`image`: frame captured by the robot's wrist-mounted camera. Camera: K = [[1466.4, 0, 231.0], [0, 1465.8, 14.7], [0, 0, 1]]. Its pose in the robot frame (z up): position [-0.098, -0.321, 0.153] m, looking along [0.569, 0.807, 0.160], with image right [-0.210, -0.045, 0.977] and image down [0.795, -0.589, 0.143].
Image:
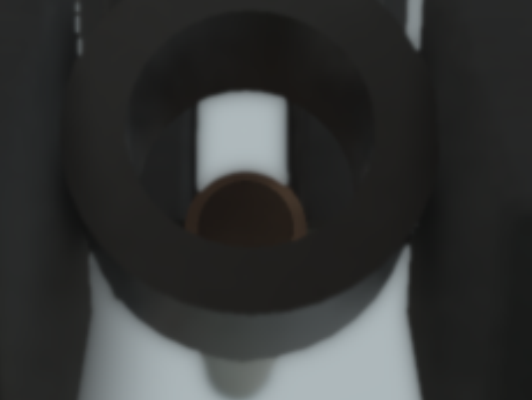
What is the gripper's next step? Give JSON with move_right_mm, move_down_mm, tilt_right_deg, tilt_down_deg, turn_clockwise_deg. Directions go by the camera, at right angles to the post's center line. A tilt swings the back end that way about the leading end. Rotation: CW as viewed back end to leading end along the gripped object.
{"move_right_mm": 0.0, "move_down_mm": 1.7, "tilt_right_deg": 0, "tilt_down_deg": 6, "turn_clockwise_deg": 0}
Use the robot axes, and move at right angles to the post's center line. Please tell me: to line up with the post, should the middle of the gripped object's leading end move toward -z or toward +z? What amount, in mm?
+z, 0.1 mm
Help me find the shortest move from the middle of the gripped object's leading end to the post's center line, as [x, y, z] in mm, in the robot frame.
[1.0, -1.3, 0.1]
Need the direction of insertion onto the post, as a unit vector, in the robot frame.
[0.78, 0.60, 0.20]
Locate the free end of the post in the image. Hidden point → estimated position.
[245, 228]
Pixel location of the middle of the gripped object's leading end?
[246, 194]
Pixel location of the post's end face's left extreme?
[197, 228]
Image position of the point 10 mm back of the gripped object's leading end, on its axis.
[249, 141]
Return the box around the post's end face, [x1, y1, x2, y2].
[198, 180, 293, 275]
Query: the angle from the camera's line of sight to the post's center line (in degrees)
8.7°
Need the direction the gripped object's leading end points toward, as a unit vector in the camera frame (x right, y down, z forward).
[-0.01, 0.39, 0.92]
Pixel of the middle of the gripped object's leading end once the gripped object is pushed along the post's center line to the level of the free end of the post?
[246, 201]
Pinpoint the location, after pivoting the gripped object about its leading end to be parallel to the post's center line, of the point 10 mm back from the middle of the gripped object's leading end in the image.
[248, 161]
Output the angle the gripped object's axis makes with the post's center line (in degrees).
6.3°
